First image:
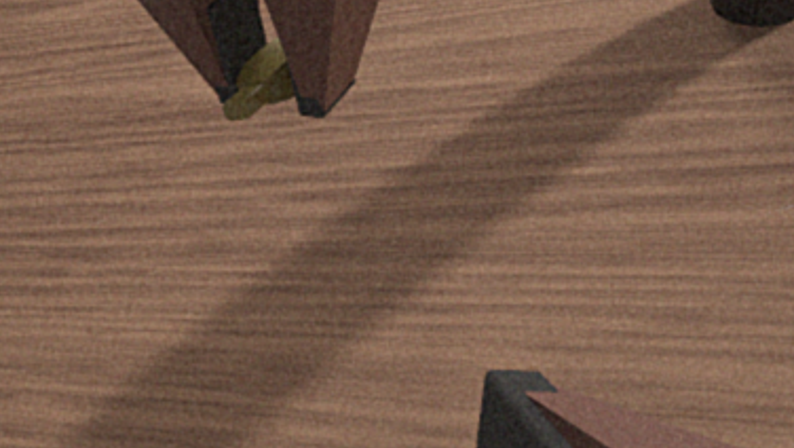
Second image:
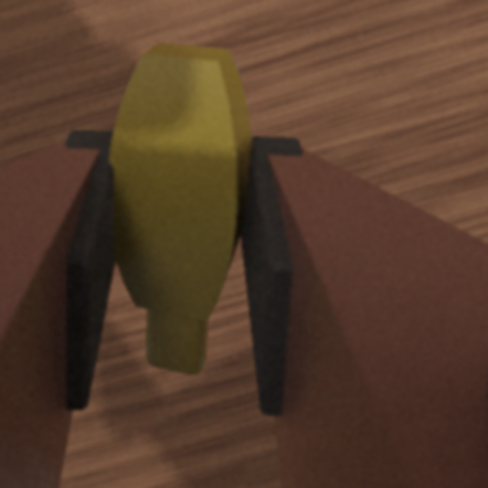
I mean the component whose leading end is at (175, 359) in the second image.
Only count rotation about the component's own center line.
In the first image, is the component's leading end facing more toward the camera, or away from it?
Toward
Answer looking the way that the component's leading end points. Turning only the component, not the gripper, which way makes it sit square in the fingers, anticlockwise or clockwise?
Anticlockwise
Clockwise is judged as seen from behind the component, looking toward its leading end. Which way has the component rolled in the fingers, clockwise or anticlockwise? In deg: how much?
Clockwise, 14°
